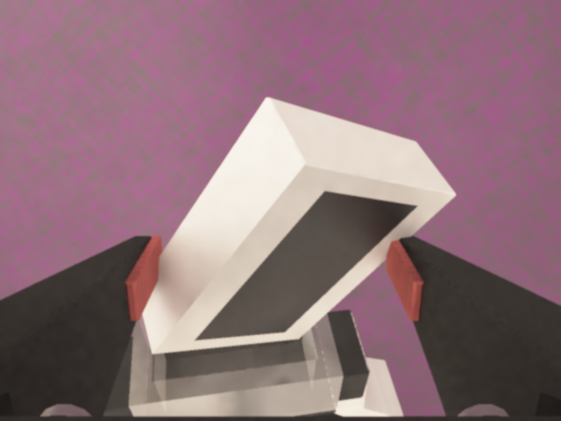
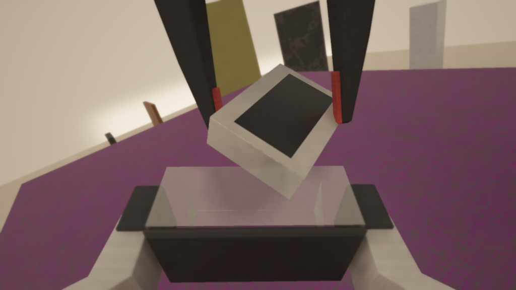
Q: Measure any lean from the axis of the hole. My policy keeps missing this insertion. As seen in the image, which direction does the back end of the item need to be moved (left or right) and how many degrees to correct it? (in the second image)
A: Left, 32 degrees
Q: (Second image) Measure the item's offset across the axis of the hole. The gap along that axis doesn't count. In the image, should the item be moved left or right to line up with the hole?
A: Right
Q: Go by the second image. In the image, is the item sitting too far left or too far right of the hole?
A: Left
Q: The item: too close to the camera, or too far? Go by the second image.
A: Too close
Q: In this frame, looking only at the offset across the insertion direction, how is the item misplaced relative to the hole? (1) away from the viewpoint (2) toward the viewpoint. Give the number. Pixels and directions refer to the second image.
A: 2
